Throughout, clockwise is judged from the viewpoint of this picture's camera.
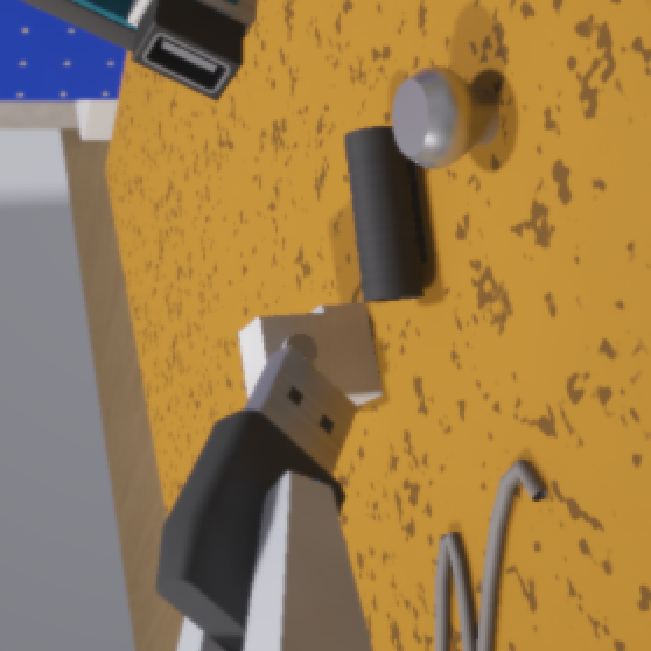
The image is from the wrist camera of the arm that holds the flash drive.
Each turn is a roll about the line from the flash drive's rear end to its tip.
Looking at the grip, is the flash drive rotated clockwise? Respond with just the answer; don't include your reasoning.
yes
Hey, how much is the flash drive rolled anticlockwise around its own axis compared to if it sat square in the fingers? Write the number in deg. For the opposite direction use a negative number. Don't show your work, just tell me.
-13
